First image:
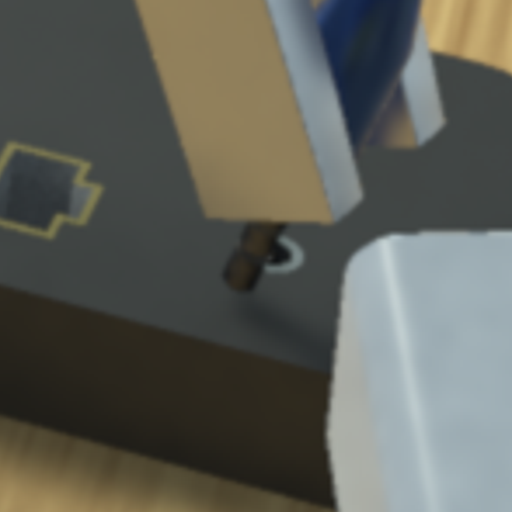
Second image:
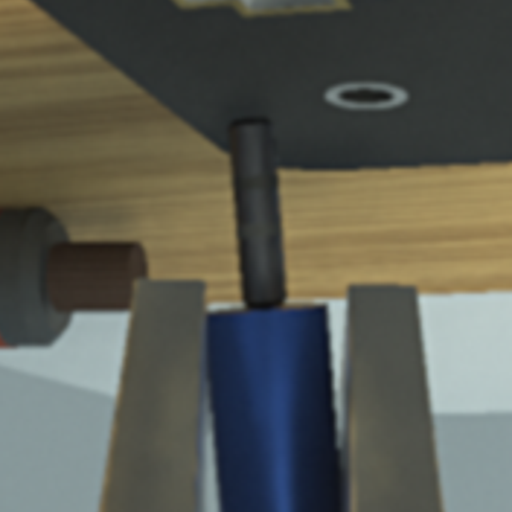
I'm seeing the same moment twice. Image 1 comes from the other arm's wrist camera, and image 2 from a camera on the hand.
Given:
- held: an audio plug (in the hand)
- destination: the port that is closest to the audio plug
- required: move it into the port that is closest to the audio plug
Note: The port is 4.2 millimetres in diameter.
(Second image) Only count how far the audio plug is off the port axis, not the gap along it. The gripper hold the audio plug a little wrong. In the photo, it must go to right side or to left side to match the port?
Right side
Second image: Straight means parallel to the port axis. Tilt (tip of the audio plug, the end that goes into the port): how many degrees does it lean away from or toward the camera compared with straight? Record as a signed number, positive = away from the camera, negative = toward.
-12.3°
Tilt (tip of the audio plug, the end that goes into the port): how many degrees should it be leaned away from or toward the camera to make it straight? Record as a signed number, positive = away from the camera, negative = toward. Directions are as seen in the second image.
12.3°
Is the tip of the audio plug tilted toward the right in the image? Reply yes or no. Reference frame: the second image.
no
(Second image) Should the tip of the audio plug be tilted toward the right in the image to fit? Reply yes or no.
yes
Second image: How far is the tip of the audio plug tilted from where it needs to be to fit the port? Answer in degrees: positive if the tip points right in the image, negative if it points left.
-5.2°
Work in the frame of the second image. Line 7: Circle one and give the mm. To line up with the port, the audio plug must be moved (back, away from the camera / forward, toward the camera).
Forward, toward the camera, 0.8 mm
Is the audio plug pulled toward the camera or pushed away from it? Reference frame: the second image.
pushed
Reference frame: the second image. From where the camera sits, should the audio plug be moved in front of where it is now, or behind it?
in front
